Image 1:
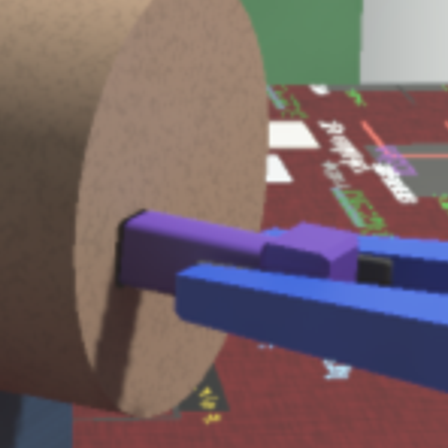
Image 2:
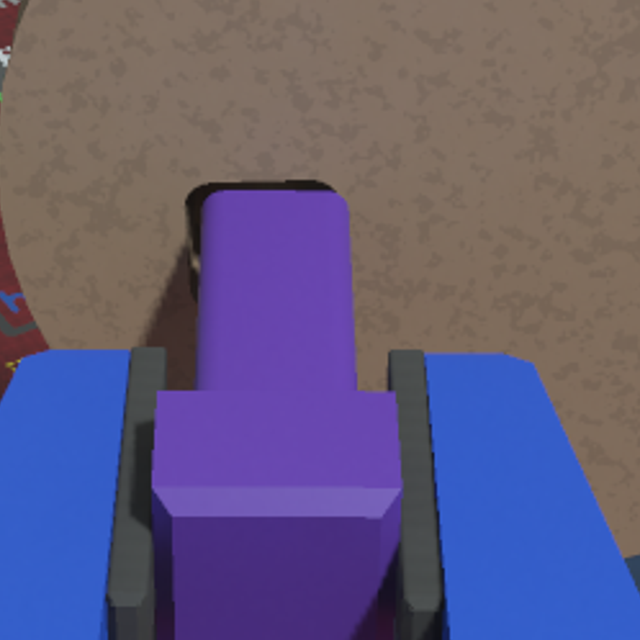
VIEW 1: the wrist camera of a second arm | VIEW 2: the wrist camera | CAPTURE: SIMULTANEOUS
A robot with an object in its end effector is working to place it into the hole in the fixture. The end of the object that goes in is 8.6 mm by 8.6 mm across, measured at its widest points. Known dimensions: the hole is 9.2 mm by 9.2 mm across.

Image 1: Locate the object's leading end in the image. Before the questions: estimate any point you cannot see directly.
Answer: [137, 247]
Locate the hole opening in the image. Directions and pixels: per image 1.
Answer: [131, 248]
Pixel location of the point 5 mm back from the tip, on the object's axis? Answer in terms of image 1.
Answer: [171, 255]
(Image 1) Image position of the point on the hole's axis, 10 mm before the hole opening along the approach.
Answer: [202, 259]
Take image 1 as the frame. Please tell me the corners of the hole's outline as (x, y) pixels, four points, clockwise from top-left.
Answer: [116, 222], [148, 205], [147, 273], [114, 292]
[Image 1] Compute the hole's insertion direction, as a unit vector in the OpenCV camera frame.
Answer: [-0.92, -0.10, 0.39]
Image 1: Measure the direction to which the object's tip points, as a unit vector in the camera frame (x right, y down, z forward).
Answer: [-0.92, -0.15, 0.37]
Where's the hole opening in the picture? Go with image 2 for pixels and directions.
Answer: [264, 246]
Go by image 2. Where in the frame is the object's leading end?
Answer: [274, 250]
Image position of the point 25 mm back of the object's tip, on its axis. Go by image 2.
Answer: [275, 544]
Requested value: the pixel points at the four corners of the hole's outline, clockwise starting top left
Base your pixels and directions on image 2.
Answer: [182, 183], [339, 178], [342, 308], [191, 312]
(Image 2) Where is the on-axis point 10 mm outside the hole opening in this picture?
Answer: [262, 345]
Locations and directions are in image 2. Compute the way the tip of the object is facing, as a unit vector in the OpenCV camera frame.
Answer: [0.01, -0.60, 0.80]
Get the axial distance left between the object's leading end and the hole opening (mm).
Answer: 0.4 mm
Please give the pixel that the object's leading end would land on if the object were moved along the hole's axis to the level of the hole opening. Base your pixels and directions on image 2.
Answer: [275, 246]
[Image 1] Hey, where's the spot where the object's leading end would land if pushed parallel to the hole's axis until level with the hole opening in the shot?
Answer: [134, 247]
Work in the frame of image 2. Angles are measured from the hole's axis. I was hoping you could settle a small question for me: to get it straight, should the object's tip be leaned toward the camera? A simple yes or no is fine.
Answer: No
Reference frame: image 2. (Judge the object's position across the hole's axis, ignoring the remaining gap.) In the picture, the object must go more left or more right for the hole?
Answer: More left
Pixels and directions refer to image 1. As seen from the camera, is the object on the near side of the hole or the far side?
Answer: far
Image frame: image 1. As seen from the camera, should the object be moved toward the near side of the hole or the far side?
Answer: near
